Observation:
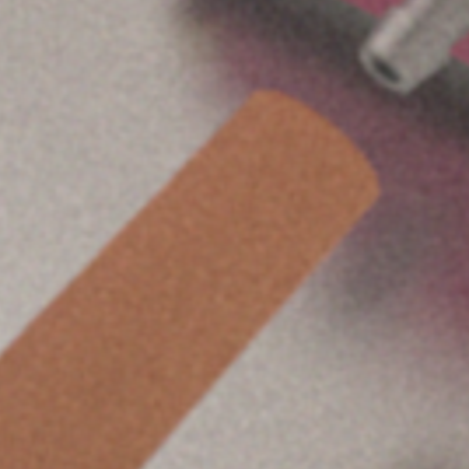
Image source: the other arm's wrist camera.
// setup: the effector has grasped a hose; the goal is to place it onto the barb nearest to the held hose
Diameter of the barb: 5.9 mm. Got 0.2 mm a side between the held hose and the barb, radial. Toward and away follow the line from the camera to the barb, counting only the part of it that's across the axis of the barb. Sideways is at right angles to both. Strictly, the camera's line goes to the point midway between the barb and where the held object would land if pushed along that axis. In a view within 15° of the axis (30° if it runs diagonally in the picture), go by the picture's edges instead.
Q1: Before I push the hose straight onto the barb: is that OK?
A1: Yes. It's lined up and straight, so push it straight on.

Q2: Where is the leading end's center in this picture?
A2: (317, 144)

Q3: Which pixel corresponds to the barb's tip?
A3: (384, 70)

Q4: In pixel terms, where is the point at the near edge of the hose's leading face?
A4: (335, 124)

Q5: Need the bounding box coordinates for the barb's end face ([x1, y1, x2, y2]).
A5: [360, 48, 409, 92]

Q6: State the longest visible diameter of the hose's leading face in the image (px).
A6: 161

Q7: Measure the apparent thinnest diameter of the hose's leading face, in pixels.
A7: 51

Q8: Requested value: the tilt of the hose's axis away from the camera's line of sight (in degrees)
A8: 72

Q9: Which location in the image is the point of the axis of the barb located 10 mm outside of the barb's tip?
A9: (293, 169)

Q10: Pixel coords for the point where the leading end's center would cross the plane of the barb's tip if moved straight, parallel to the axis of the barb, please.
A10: (384, 70)
